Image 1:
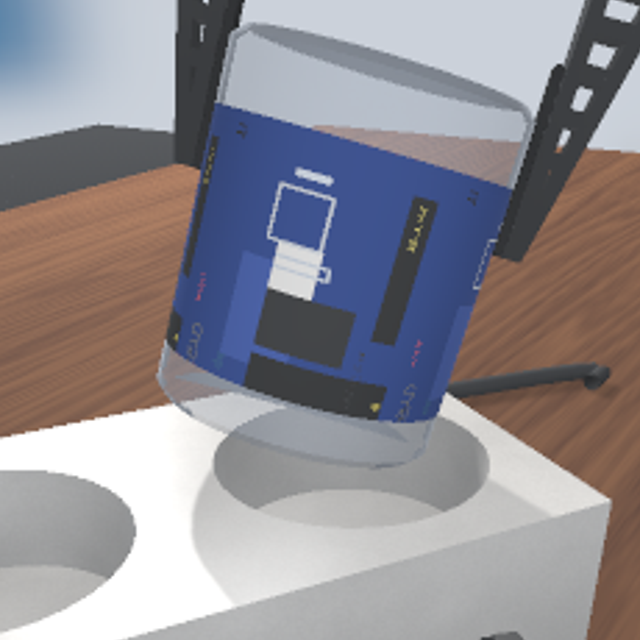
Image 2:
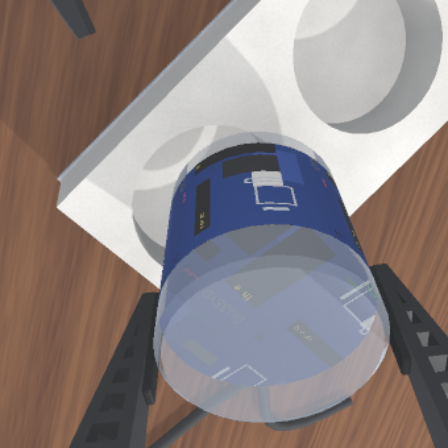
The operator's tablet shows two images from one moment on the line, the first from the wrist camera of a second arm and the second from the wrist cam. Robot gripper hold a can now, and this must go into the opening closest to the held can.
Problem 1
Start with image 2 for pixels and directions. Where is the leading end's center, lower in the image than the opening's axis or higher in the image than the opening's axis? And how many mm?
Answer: Higher, 2.2 mm
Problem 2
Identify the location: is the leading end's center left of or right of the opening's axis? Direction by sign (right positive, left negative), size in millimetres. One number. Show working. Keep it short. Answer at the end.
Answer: Leading end at [254, 205], opening at [214, 206]
Gap along the axis ≈ 9.2 mm
Pushed straight in, it lands at [247, 198]
Its miss has a component of 33.2 px right
Scale that way ≈ 2.51 px/mm
Offset = 33.2 / 2.51 = 13.2 mm
=> 13.2
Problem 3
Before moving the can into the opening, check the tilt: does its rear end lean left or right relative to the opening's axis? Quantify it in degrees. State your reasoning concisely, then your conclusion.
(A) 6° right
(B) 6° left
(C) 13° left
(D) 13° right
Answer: Leading end at [254, 205]
50 mm back along its center line: [266, 296]
If it were straight, that would be at [305, 259]
The difference has a component of 35.6 px left
At about 3.28 px/mm, that's 35.6 / 3.28 = 10.9 mm
Its rear end leans asin(10.9 / 50) = 13° that way, so its leading end points right
=> C
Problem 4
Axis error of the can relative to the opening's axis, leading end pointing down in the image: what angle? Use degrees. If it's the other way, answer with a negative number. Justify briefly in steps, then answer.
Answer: Leading end at [254, 205]
50 mm back along its center line: [266, 296]
If it were straight, that would be at [305, 259]
The difference has a component of 35.9 px down in the image
At about 3.1 px/mm, that's 35.9 / 3.1 = 11.6 mm
Its rear end leans asin(11.6 / 50) = 13° that way, so its leading end points up in the image
=> -13
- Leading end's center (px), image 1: [291, 416]
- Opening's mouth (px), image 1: [350, 456]
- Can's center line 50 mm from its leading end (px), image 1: [354, 185]
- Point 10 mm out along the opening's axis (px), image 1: [351, 416]
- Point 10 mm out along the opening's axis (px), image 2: [220, 214]
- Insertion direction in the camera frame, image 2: [-0.27, -0.34, 0.90]
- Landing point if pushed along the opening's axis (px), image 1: [292, 453]
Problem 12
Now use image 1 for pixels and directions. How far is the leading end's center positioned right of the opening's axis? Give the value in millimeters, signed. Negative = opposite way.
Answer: -13.3
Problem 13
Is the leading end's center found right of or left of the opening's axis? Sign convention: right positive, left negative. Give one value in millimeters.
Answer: -13.3
